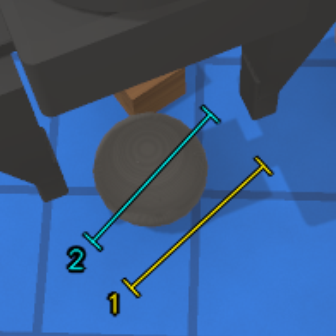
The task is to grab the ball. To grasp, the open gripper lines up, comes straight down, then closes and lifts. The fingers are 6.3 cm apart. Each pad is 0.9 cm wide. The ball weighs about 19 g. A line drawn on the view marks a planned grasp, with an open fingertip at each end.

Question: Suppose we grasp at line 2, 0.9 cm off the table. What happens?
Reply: It's held firmly, and lifts cleanly.
